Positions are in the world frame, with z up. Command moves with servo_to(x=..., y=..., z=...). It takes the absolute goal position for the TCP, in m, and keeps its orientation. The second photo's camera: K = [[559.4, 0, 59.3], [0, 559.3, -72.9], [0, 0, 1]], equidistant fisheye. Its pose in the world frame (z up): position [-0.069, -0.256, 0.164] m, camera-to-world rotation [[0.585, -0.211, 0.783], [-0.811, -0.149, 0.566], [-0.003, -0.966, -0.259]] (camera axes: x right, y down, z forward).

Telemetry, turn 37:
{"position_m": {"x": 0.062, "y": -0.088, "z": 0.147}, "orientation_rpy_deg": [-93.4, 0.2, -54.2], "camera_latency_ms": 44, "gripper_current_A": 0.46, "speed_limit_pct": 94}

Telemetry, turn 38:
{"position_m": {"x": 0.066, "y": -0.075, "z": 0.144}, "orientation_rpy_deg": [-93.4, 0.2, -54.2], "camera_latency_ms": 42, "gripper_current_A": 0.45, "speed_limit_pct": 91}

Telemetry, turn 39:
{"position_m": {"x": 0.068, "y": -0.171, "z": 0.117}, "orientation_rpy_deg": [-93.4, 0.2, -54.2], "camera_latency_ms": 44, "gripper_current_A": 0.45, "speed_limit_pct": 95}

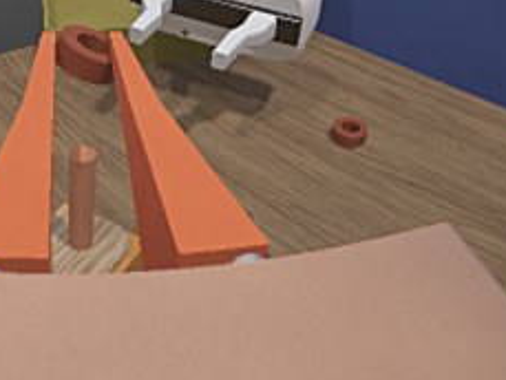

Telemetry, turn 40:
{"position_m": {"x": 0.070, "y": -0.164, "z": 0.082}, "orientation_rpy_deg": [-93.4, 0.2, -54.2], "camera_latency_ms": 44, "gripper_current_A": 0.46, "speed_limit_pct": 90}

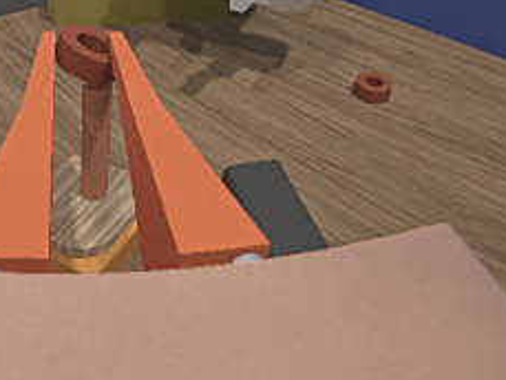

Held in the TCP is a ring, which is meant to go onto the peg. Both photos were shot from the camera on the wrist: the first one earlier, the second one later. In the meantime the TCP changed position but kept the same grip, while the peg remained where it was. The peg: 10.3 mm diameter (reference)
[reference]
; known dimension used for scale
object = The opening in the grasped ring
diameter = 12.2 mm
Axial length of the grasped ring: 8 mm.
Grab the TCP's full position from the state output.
{"x": 0.070, "y": -0.164, "z": 0.082}
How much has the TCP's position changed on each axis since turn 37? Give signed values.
{"x": 0.008, "y": -0.076, "z": -0.065}
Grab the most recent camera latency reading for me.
44 ms
